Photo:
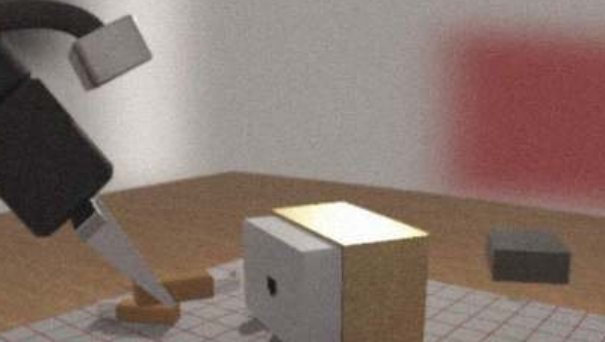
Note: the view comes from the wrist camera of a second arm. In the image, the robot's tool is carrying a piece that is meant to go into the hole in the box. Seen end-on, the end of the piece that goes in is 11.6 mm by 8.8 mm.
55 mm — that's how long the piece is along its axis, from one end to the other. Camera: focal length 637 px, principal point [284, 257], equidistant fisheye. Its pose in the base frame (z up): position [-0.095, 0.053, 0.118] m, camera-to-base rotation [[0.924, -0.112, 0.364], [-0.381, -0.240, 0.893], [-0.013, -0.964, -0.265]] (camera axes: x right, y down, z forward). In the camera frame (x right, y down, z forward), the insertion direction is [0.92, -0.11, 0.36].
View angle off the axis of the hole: 70°
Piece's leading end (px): [236, 279]
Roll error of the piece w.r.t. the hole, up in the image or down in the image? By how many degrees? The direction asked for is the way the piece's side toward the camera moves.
Hard to tell from this view: somewhere between 22° up and 11° down. A closer look or another angle would help.
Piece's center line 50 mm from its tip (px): [144, 292]
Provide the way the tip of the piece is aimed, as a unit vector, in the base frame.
[1.00, 0.01, 0.00]
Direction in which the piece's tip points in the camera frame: [0.92, -0.11, 0.38]
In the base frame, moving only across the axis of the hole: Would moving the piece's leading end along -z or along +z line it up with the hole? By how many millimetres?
-z, 0.1 mm
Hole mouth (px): [272, 285]
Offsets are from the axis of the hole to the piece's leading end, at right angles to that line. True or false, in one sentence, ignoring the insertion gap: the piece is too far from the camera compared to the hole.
True, it is too far from the camera.
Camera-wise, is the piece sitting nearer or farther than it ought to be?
farther
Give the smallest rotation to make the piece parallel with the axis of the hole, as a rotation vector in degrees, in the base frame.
[0, 0, -1]
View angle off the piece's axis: 72°
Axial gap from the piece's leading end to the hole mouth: 13.9 mm
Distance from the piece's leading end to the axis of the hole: 15.7 mm
